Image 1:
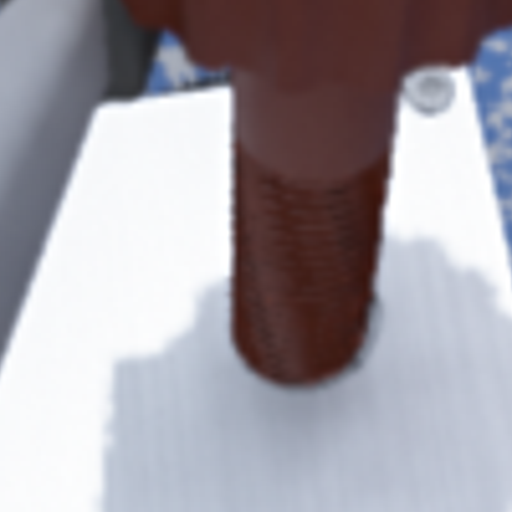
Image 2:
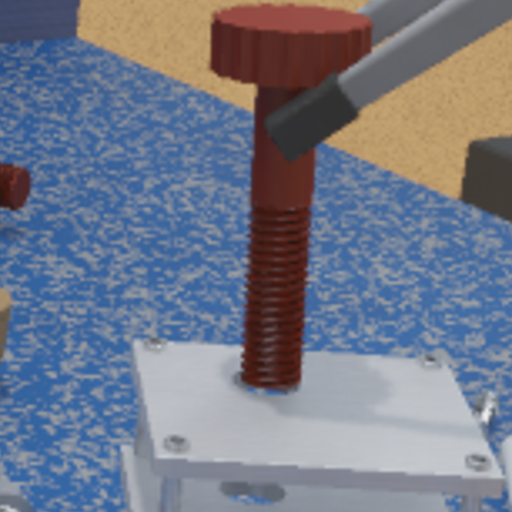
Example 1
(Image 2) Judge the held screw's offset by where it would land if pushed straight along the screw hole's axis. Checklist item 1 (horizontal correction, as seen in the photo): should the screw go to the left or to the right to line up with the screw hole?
Left
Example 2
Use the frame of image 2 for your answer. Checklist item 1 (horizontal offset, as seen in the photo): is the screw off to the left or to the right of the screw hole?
Right
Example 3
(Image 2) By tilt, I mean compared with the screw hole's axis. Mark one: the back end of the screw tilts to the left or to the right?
left
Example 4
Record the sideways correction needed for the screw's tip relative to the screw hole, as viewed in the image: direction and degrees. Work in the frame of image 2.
Left, 4°
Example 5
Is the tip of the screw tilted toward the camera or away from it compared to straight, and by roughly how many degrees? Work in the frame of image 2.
Toward the camera, 3°
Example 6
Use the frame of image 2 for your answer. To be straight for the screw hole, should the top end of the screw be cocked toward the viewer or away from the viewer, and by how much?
Toward the viewer, 3°
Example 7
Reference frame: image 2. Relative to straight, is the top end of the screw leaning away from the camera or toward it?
It leans 3 degrees away from the camera.
